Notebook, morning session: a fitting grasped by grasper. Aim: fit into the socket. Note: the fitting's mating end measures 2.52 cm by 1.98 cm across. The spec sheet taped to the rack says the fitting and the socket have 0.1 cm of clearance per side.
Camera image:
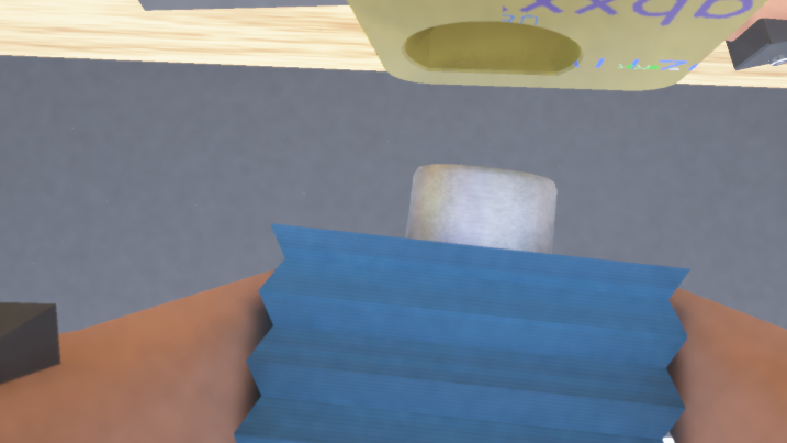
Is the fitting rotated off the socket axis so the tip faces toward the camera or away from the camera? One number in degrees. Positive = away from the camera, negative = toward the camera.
0
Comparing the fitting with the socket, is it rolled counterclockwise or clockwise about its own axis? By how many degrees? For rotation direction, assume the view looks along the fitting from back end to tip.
clockwise, 2°
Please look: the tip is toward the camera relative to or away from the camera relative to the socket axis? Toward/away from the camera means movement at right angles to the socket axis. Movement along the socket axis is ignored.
away
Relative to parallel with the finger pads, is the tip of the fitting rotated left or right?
right
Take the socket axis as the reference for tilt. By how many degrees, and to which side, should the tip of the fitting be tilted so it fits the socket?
4° to the left
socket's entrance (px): (492, 56)
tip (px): (485, 176)
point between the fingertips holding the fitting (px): (467, 308)
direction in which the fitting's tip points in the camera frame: [0.11, -0.97, 0.20]
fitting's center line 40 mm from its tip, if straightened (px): (476, 421)
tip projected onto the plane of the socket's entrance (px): (489, 85)
